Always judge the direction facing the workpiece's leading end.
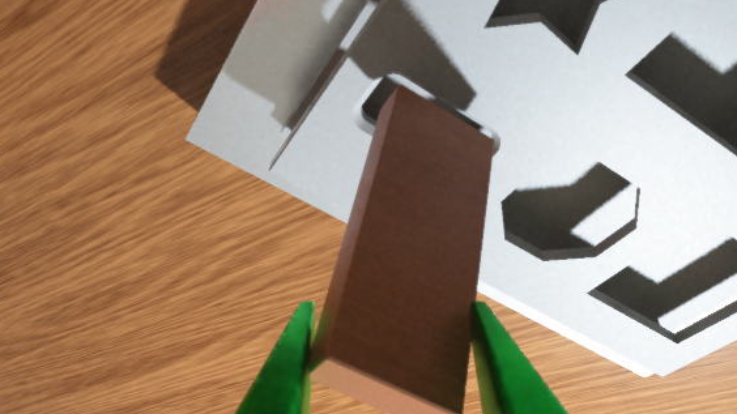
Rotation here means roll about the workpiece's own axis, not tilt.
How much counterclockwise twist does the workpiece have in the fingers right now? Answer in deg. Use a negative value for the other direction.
29
